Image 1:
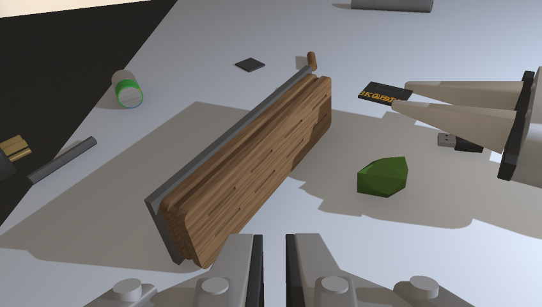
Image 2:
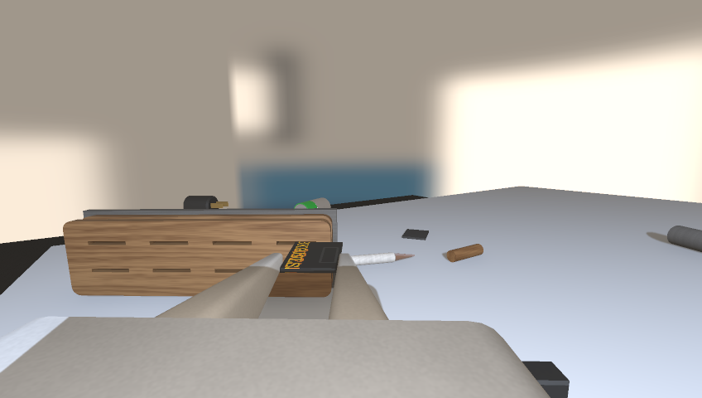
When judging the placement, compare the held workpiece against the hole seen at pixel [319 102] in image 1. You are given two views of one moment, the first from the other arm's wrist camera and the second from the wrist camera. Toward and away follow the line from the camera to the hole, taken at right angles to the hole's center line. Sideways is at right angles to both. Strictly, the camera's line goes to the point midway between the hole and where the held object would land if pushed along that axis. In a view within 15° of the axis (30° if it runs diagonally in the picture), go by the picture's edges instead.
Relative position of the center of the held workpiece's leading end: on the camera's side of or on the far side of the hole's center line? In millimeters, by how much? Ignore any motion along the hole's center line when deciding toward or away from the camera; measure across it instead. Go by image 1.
10 mm to the far side

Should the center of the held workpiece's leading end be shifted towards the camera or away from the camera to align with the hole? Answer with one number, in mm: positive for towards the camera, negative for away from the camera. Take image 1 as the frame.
10

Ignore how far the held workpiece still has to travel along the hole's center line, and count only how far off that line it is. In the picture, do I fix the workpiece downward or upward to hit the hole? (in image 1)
Fix it downward in the picture.

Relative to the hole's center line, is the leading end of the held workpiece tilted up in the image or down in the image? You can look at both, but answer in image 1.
Up

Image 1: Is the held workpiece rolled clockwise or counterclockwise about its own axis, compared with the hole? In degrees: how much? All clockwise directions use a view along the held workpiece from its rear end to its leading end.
0°
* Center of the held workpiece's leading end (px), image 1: (364, 89)
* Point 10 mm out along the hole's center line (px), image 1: (331, 105)
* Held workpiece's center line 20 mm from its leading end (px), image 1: (390, 95)
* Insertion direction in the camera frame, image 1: [-0.83, -0.27, 0.49]
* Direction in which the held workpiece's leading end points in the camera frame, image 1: [-0.82, -0.32, 0.48]
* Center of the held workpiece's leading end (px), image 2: (318, 243)
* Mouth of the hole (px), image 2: (296, 243)
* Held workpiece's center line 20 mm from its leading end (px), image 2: (313, 259)
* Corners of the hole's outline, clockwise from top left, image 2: (276, 241), (316, 241), (316, 245), (276, 245)
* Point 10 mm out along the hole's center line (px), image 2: (293, 248)
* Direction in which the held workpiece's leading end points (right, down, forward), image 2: [0.06, -0.20, 0.98]
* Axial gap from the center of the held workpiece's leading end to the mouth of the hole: 29 mm
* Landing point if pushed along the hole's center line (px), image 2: (324, 229)
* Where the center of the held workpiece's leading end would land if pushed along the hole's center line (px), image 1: (329, 82)

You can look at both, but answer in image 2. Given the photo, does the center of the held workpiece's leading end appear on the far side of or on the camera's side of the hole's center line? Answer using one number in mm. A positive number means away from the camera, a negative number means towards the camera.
-15

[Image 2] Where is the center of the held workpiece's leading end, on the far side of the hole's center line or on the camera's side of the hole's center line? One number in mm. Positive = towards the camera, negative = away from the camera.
15
